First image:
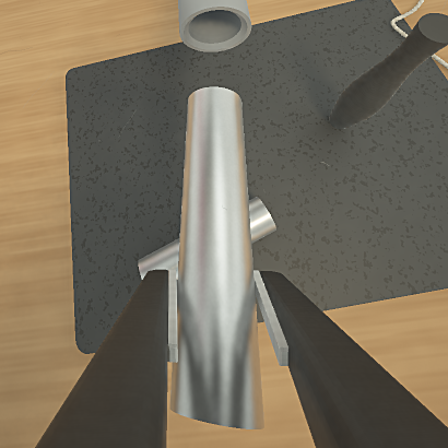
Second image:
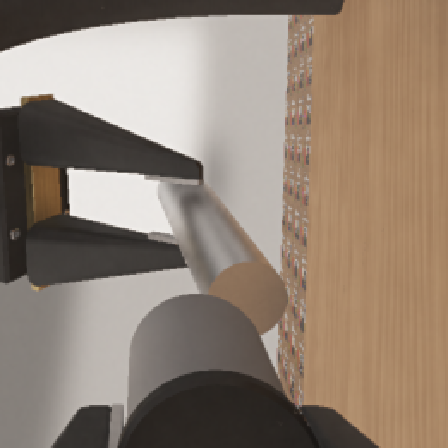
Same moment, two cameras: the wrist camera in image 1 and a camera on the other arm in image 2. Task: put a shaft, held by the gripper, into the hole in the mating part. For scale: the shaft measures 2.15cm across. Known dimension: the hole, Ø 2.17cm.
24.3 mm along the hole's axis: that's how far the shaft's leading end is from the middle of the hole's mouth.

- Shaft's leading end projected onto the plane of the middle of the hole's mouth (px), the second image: (270, 352)
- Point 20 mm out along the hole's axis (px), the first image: (220, 72)
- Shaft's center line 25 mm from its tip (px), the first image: (214, 161)
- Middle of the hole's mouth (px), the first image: (215, 31)
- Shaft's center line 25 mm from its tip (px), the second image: (220, 256)
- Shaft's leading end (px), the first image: (214, 102)
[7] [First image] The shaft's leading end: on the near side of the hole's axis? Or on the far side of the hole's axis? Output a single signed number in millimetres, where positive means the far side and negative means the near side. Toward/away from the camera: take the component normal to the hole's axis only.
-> +15.5
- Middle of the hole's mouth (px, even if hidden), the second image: (196, 360)
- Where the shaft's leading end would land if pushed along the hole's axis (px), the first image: (209, 53)
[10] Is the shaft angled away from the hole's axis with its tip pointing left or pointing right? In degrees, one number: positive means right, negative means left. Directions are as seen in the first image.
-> +5
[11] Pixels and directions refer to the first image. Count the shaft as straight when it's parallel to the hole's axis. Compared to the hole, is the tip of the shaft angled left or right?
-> Right.
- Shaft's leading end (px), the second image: (247, 300)
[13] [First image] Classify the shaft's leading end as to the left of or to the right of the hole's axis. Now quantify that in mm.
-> 3.5 mm left
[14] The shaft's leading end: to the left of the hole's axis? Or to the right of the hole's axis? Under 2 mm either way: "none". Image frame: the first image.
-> Left
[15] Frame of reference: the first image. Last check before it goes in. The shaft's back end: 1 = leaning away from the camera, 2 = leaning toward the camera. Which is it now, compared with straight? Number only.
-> 2
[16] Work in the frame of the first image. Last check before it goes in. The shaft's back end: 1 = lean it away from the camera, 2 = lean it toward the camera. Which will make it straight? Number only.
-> 1
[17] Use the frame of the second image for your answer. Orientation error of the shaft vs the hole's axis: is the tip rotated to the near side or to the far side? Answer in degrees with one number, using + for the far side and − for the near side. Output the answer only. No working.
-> +7
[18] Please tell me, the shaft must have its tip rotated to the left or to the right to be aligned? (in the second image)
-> To the left.
